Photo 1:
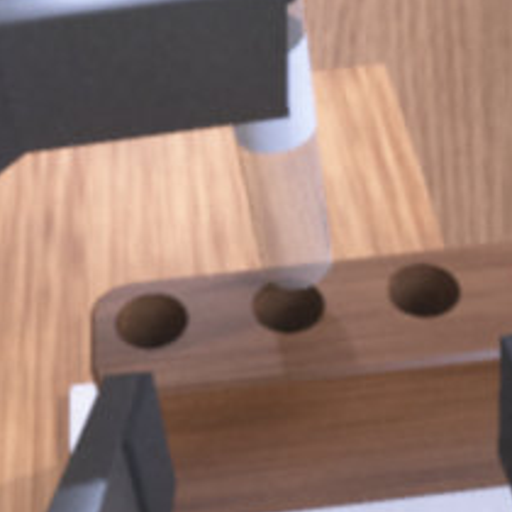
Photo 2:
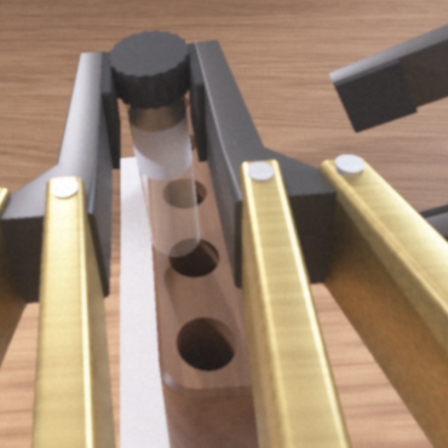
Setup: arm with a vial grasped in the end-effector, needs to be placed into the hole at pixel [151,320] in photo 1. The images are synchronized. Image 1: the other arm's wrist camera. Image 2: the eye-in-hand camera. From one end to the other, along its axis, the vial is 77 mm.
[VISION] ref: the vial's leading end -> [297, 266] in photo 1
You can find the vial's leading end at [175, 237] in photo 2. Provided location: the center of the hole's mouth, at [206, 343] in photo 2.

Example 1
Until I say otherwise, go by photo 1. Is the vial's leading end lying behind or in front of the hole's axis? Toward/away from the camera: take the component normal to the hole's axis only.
Behind
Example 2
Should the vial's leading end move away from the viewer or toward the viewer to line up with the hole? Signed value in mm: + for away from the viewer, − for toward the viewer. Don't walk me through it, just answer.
-5.9
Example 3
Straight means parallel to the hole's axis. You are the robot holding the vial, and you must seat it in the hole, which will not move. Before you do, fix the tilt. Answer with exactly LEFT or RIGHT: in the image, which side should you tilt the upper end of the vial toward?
RIGHT
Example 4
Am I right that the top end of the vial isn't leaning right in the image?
Yes
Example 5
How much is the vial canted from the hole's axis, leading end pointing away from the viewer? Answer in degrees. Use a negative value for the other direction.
-2
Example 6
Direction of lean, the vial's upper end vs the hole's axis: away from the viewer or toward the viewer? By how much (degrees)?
2° away
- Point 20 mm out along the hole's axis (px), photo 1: [138, 259]
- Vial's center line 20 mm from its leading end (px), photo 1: [286, 198]
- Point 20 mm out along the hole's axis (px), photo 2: [203, 299]
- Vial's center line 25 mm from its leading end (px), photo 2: [168, 189]
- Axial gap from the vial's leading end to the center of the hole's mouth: 6.9 mm
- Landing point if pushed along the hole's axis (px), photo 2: [176, 251]
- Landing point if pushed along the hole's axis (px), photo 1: [297, 286]
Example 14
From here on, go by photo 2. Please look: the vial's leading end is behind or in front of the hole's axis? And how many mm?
35.0 mm behind
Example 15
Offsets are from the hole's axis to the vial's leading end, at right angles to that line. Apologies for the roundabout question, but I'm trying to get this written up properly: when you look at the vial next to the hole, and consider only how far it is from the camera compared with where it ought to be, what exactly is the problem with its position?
It's too far from the camera
